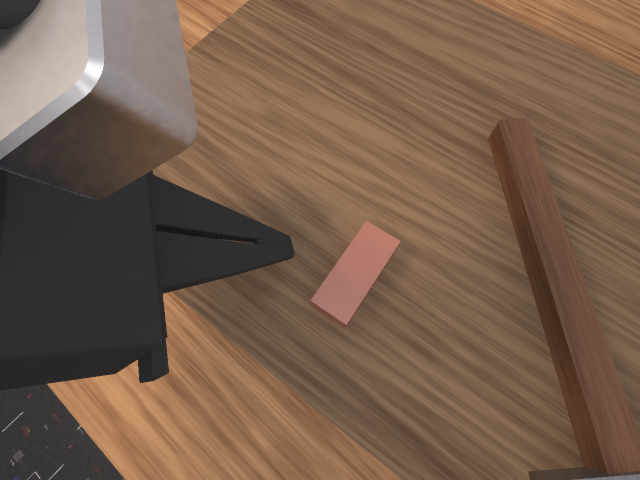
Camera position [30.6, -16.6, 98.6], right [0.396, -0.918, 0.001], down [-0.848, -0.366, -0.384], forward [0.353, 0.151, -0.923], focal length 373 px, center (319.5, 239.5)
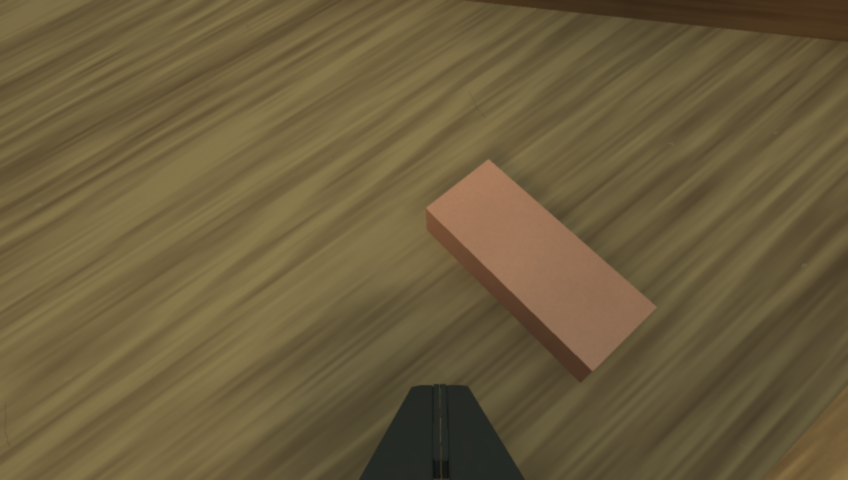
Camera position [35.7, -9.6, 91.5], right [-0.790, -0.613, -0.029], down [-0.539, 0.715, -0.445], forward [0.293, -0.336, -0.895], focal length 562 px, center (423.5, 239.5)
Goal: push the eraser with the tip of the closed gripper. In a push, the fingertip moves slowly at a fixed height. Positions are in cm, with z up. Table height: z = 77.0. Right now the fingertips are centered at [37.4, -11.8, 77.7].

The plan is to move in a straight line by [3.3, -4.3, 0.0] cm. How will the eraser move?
It slides, and turns clockwise by about 15° (seen from above).

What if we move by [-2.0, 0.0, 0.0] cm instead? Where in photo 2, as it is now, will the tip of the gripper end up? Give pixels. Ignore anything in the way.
[510, 446]

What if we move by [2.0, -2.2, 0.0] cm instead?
[429, 277]

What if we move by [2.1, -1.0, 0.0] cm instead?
[398, 311]
